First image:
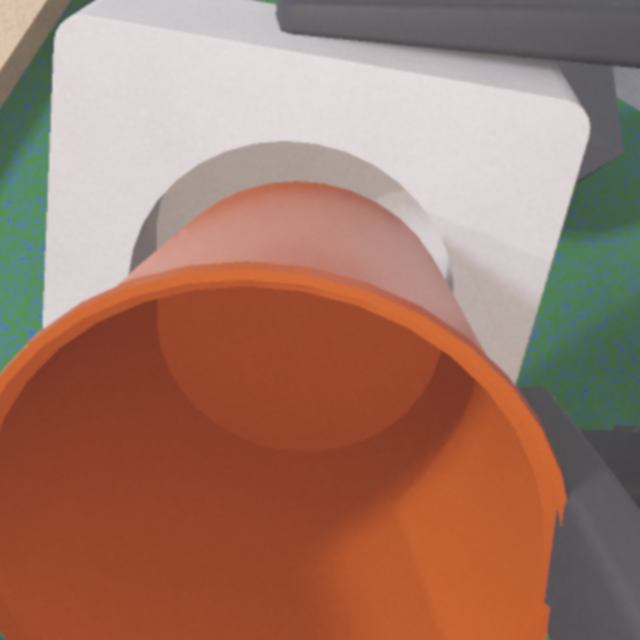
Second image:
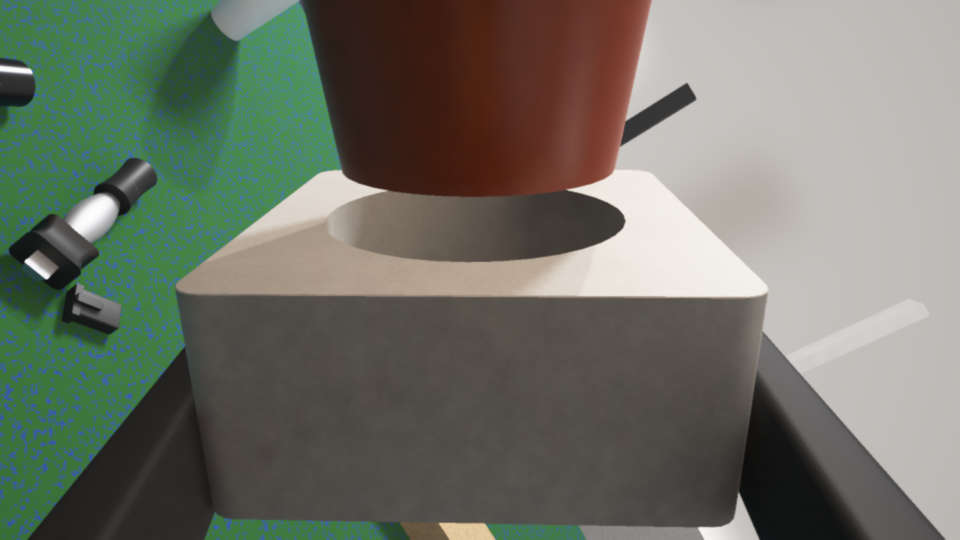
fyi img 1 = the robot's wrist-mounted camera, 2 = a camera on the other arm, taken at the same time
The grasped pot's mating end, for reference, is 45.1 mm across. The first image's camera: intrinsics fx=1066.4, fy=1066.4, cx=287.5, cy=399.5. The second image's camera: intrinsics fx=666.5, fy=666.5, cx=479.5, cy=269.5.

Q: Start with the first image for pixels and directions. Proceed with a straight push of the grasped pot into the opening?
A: Yes. It's lined up and straight, so push it straight in.
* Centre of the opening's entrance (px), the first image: [289, 302]
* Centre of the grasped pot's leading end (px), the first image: [299, 326]
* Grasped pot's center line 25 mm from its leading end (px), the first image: [284, 408]
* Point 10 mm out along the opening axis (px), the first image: [282, 329]
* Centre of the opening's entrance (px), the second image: [475, 214]
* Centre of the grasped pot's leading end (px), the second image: [478, 164]
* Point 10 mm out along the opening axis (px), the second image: [474, 157]
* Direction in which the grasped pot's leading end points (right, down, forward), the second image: [0.01, 0.94, 0.34]
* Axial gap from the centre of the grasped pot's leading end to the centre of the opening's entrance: 9.2 mm
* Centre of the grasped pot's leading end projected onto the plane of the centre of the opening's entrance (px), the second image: [478, 217]
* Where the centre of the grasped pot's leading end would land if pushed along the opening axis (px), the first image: [304, 301]
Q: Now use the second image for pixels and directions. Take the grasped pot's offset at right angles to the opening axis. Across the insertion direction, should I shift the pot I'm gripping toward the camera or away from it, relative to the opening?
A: I should shift it away from the camera.
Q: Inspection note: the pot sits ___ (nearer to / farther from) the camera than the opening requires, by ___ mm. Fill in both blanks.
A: Nearer to, 2.4 mm
